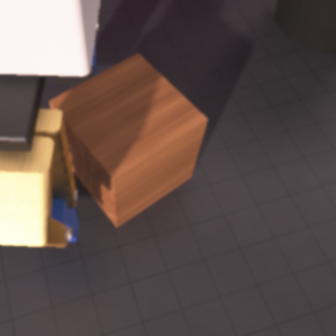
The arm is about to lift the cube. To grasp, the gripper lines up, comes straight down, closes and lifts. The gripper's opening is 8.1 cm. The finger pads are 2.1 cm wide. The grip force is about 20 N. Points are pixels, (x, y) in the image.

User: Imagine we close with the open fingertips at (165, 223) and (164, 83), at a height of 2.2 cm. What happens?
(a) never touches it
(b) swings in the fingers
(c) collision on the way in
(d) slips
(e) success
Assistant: d
